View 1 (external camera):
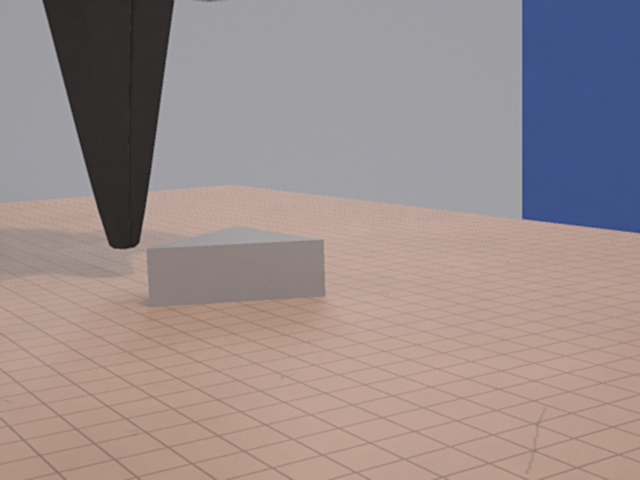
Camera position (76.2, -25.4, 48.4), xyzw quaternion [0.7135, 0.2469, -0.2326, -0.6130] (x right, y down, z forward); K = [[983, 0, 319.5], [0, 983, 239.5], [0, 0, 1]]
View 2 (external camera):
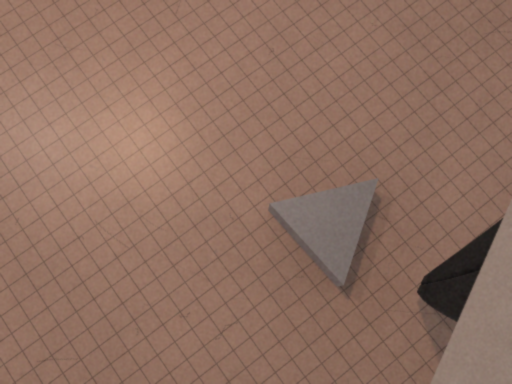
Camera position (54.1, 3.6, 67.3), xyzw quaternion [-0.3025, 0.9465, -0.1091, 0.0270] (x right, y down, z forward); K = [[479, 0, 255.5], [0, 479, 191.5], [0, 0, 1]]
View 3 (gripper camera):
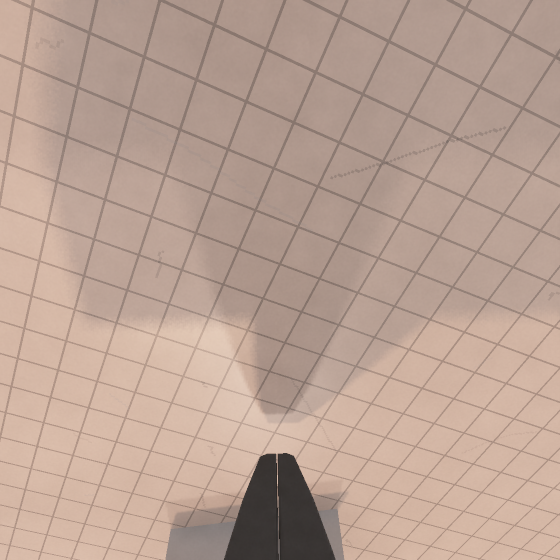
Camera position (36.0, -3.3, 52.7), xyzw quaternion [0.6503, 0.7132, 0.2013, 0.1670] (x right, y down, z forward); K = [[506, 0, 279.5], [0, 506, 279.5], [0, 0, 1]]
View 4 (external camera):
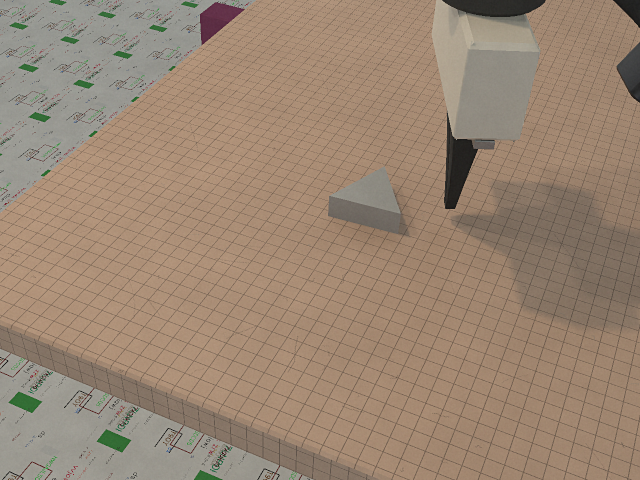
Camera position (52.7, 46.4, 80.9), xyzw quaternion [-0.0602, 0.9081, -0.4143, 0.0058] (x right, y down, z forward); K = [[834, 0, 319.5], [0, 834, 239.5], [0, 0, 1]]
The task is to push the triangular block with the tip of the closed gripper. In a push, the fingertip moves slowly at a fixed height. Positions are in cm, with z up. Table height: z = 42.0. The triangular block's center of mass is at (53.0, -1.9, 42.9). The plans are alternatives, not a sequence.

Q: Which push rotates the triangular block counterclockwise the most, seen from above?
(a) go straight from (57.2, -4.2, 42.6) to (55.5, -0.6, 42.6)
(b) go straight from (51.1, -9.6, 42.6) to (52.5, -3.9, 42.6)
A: (a)

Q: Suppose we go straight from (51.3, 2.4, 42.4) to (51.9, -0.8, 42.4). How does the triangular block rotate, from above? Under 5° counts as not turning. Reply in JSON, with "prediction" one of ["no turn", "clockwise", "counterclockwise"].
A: {"prediction": "counterclockwise"}

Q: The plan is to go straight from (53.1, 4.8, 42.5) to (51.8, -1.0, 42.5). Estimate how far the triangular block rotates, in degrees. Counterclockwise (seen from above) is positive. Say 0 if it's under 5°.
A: 30
